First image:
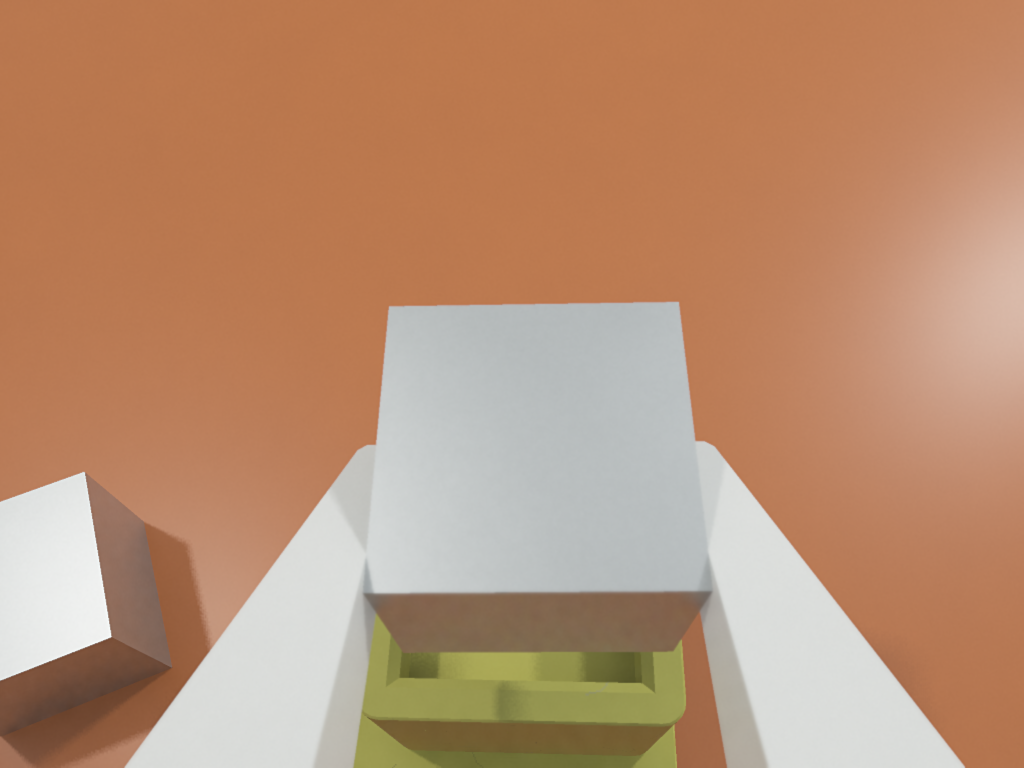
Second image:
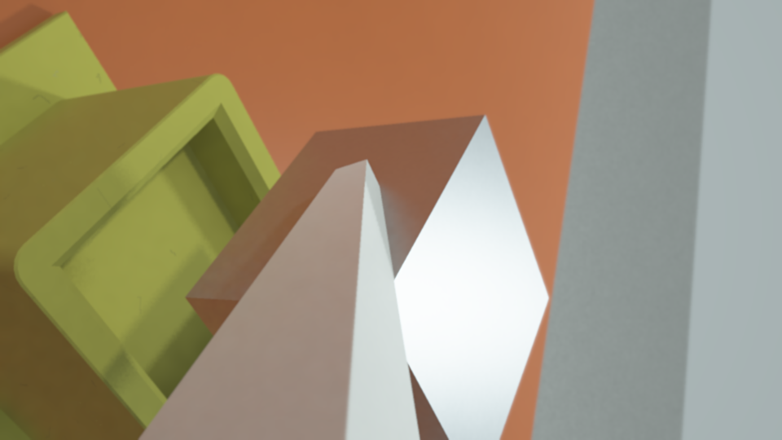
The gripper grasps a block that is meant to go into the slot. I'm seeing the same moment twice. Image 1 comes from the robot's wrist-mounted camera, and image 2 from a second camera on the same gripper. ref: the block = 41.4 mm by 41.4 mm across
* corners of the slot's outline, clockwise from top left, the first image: [417, 453], [632, 455], [643, 681], [397, 675]
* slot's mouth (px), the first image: [522, 558]
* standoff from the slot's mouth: 24 mm
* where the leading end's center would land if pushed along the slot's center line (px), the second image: [213, 289]
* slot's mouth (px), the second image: [211, 272]
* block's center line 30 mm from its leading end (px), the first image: [534, 446]
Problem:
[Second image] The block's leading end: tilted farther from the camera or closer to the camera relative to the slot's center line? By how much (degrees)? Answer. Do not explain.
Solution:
0°
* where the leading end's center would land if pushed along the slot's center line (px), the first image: [536, 567]
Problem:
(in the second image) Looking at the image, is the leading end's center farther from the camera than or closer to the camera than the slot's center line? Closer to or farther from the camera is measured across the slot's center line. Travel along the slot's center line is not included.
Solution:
farther
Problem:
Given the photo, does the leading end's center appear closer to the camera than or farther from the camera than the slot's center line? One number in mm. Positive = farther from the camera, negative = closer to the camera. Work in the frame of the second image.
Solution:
1
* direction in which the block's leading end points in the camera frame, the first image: [0.03, 0.49, 0.87]
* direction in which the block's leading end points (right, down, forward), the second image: [-0.85, 0.02, 0.53]
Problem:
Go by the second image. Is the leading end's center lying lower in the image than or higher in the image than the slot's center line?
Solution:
lower
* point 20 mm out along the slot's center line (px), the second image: [290, 275]
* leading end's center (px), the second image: [310, 293]
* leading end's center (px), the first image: [535, 523]
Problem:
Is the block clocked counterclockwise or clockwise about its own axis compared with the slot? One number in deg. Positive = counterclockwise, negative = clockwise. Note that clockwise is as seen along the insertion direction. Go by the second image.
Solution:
1
